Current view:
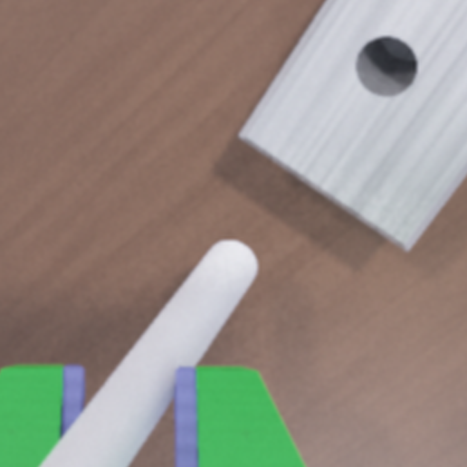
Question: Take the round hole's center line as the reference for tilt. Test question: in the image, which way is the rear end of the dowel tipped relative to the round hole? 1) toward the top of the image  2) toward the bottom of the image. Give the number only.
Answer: 2
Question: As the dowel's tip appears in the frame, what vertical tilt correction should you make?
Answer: Tip tilted down
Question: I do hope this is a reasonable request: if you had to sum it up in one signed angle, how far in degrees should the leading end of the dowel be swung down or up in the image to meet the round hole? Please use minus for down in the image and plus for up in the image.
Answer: -2.6°
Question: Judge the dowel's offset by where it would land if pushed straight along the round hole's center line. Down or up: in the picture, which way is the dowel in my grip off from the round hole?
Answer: down
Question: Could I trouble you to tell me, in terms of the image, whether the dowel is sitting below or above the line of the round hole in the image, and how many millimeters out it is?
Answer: Below, 24 mm
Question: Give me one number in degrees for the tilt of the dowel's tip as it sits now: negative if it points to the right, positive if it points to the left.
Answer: -2.0°
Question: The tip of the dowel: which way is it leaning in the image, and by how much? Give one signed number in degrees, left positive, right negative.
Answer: -2.0°
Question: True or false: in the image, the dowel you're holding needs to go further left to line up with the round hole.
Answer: False
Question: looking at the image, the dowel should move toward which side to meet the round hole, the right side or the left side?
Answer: the right side
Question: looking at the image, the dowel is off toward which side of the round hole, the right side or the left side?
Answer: the left side
